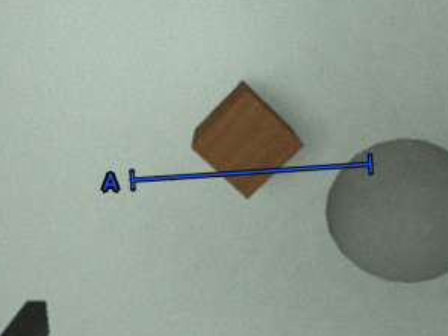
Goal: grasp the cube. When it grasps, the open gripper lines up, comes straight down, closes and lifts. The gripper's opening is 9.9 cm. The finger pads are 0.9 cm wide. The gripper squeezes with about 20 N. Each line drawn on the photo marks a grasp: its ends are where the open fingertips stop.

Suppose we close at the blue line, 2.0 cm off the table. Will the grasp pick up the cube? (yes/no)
no
